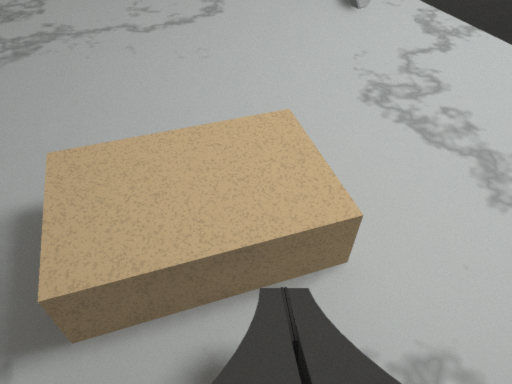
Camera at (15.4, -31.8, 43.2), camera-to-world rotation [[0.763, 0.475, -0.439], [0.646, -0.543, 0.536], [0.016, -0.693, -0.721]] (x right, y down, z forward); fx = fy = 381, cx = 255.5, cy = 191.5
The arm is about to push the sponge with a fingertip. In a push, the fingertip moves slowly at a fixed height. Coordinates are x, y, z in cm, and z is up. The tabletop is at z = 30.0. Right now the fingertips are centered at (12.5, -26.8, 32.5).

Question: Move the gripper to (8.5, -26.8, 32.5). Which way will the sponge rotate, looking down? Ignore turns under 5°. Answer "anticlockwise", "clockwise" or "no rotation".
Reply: clockwise

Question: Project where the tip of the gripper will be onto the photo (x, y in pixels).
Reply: (193, 232)

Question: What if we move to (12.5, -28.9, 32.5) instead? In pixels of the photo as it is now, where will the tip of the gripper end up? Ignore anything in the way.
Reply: (237, 353)
